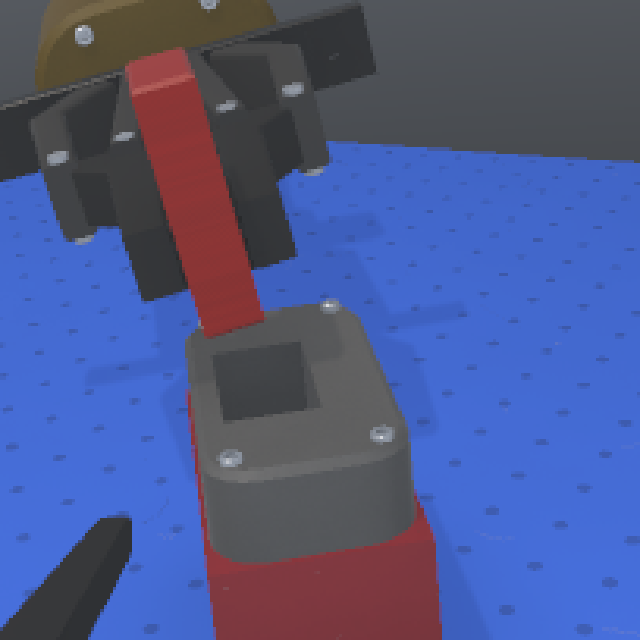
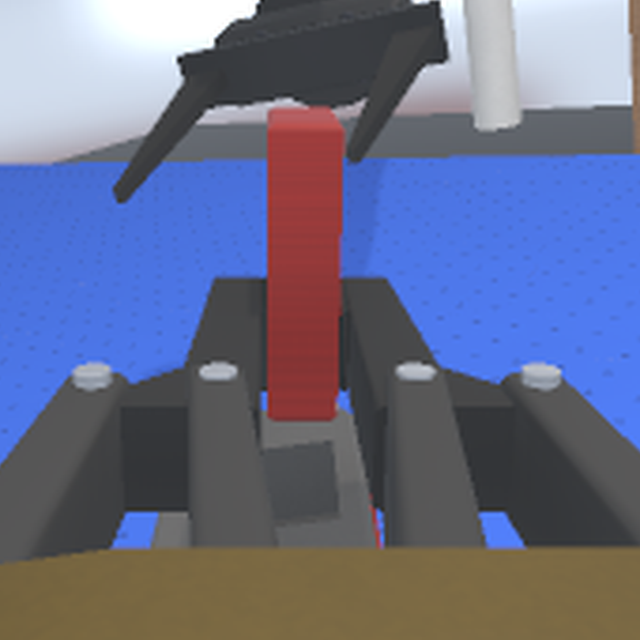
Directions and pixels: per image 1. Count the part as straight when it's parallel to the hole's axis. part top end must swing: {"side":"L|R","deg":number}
{"side":"R","deg":9}
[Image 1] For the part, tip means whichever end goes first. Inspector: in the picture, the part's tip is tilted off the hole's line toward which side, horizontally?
Right
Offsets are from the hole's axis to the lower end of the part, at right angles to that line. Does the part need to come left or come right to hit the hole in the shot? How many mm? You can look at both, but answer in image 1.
Right, 5 mm
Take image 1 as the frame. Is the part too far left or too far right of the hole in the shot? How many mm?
Left, 5 mm
